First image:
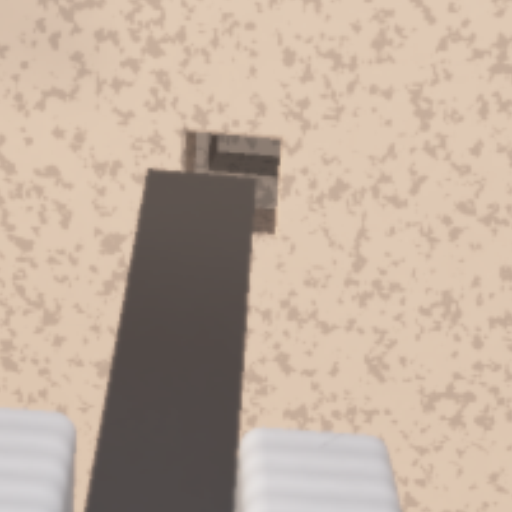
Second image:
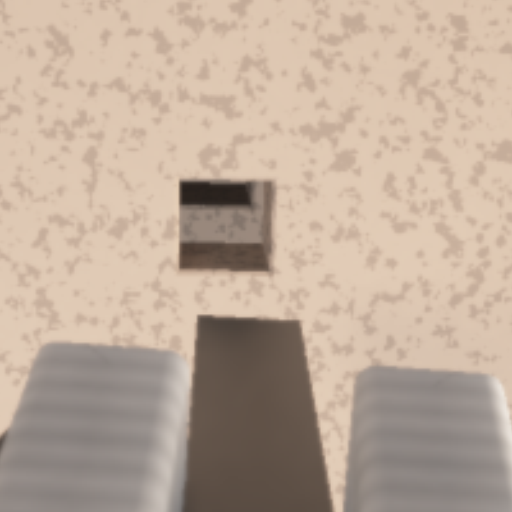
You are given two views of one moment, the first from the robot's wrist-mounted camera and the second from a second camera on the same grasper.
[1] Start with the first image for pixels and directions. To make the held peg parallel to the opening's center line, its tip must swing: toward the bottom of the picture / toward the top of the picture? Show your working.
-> Tip at (198, 224)
30 mm back along its center line: (171, 452)
If it were straight, that would be at (132, 376)
The difference has a component of 77.7 px toward the bottom of the picture
At about 17.72 px/mm, that's 77.7 / 17.72 = 4.4 mm
Its back end leans asin(4.4 / 30) = 8° that way, so its tip points toward the top of the picture
So: Down
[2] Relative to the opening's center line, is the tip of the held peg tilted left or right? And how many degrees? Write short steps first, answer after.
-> Tip at (198, 224)
30 mm back along its center line: (171, 452)
If it were straight, that would be at (132, 376)
The difference has a component of 34.7 px right
At about 18.52 px/mm, that's 34.7 / 18.52 = 1.9 mm
Its back end leans asin(1.9 / 30) = 4° that way, so its tip points left
So: Left, 4 deg
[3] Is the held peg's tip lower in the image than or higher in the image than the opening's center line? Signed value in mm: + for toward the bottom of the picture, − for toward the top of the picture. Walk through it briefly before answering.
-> Tip at (198, 224), opening at (230, 184)
Gap along the axis ≈ 23.3 mm
Pushed straight in, it lands at (233, 144)
Its miss has a component of 39.4 px toward the top of the picture
Scale that way ≈ 12.99 px/mm
Offset = 39.4 / 12.99 = 3.0 mm
So: -3.0
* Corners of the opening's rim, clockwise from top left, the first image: (185, 131), (280, 140), (274, 235), (182, 227)
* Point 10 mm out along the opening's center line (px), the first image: (216, 217)
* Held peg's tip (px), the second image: (246, 368)
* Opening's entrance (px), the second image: (225, 226)
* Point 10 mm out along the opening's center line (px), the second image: (234, 266)
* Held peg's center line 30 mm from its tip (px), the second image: (251, 490)
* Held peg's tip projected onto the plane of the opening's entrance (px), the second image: (223, 263)
